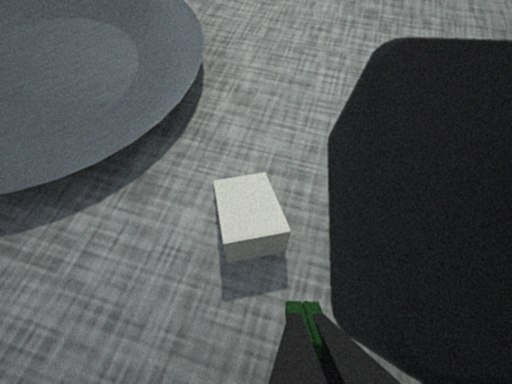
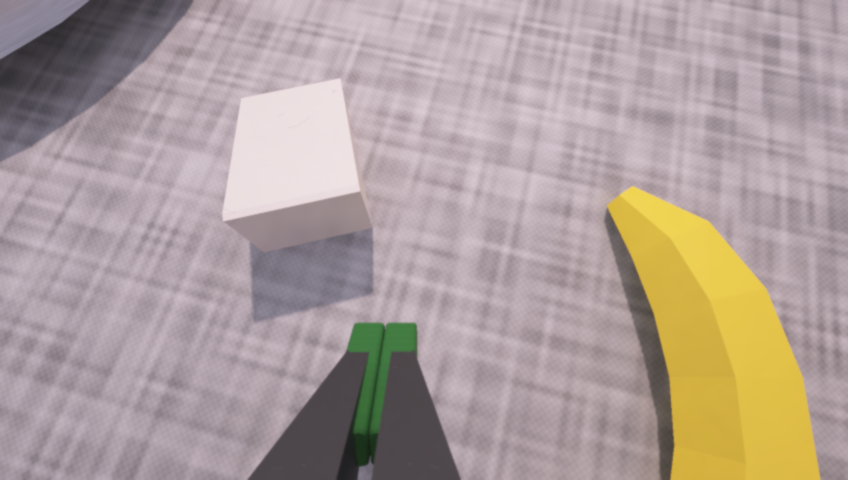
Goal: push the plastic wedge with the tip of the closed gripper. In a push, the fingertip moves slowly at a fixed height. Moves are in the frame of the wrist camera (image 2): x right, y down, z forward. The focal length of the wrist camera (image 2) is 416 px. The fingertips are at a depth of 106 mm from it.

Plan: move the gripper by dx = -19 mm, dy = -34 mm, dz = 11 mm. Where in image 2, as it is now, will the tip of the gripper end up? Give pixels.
(322, 205)

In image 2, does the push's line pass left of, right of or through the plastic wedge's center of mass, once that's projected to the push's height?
Through it

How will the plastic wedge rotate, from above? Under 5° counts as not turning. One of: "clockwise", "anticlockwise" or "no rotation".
no rotation
